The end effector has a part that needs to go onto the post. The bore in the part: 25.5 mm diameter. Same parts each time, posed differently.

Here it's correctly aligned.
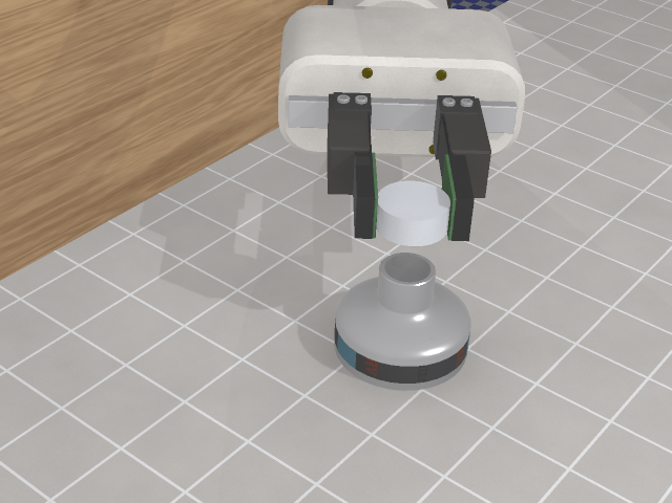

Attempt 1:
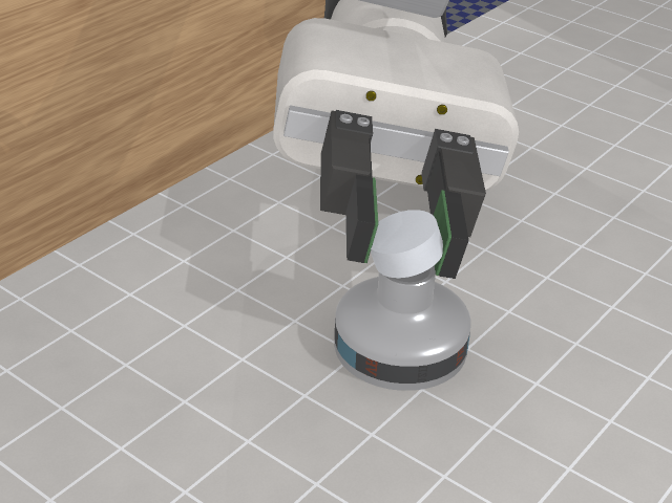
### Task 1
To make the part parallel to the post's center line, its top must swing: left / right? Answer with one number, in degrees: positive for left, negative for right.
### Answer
-19
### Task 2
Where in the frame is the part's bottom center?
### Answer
(409, 255)

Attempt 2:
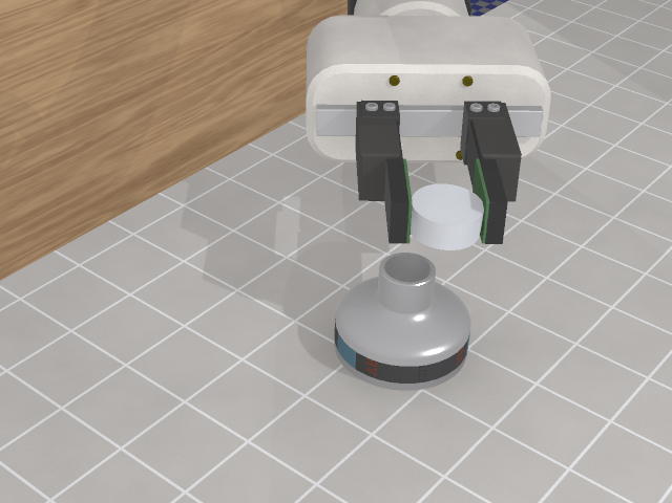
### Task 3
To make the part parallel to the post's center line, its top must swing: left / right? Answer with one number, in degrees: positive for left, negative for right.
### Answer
2
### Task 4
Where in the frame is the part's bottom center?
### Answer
(443, 229)

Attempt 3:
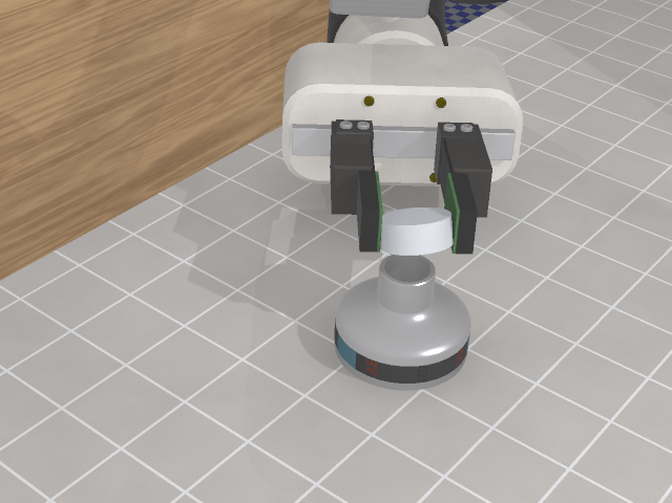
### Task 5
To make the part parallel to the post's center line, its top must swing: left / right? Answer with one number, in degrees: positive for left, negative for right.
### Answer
-9
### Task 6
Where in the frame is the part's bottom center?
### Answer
(417, 245)

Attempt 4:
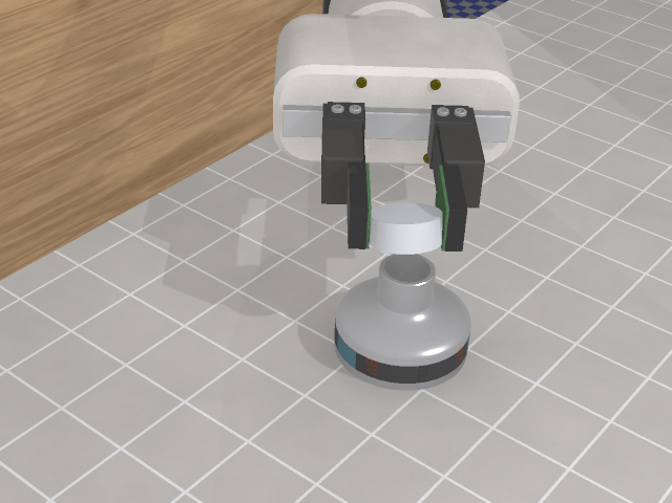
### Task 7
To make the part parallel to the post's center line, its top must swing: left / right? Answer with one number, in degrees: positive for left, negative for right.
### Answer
-5
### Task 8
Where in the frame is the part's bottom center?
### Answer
(405, 242)

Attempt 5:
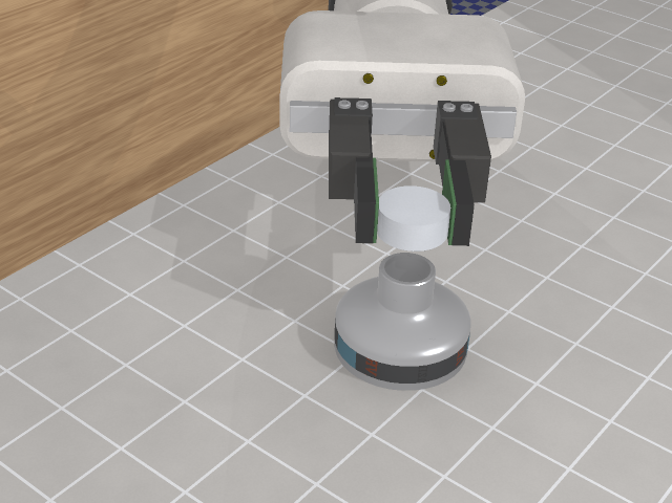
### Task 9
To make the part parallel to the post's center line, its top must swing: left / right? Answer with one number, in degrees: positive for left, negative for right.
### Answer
0
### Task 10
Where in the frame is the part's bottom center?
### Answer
(411, 231)
